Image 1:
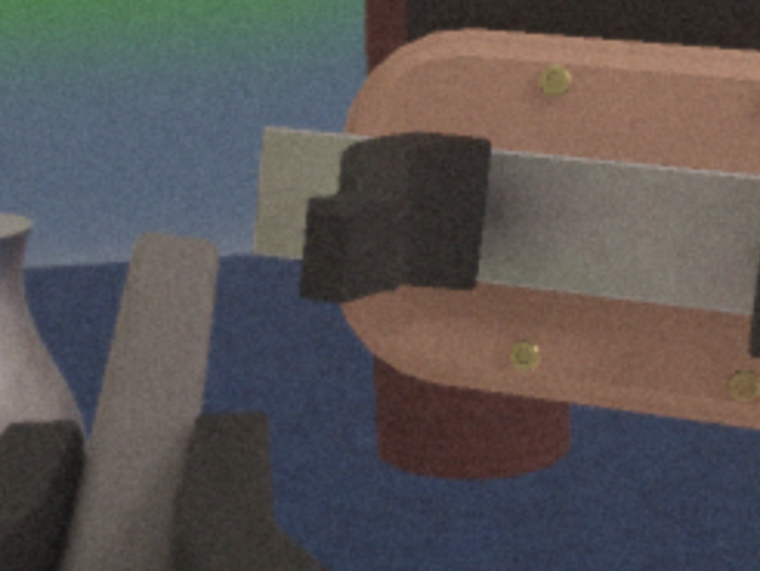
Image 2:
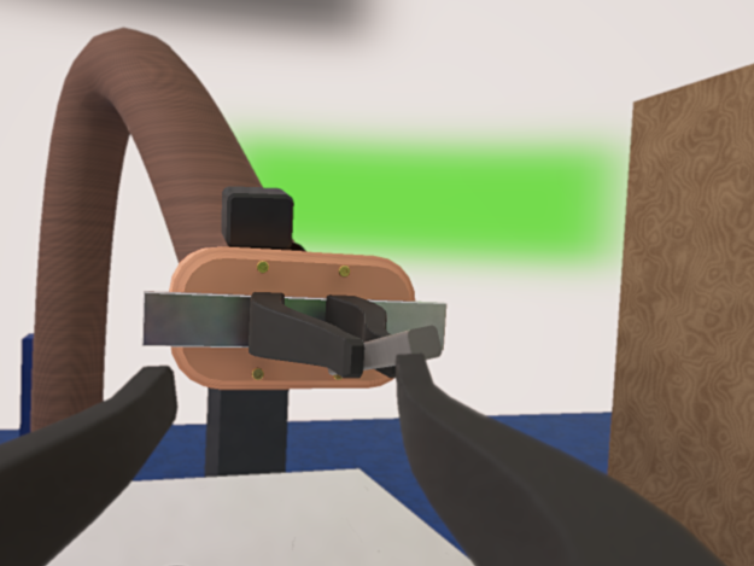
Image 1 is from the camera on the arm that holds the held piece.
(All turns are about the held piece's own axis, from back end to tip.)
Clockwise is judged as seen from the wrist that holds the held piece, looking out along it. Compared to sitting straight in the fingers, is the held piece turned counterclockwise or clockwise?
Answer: clockwise

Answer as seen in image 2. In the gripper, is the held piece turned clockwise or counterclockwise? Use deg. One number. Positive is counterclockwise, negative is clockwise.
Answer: 12
